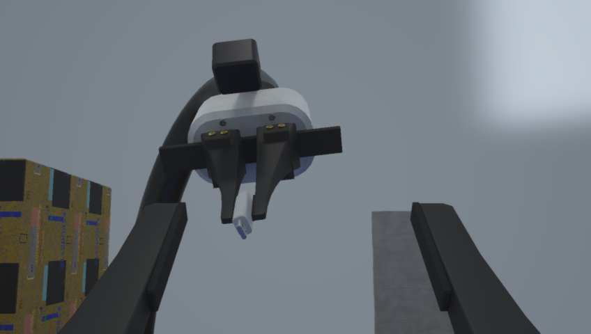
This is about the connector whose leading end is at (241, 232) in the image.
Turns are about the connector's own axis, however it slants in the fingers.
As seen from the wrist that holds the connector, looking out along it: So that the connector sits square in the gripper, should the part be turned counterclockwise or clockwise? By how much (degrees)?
counterclockwise, 17°
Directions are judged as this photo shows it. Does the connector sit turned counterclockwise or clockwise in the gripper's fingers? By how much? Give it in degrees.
counterclockwise, 17°
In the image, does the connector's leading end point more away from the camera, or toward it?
toward
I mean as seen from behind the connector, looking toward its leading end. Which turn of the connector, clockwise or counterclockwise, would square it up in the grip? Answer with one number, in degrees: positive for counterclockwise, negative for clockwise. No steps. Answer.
17
